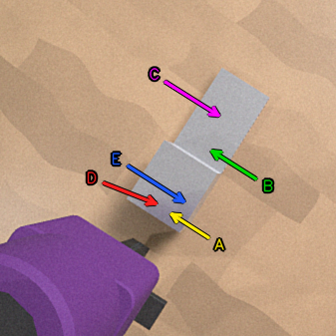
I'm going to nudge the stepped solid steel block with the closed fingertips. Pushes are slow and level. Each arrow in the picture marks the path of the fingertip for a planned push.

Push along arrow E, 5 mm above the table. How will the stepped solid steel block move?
It slides, and turns counterclockwise by about 30° (seen from above).
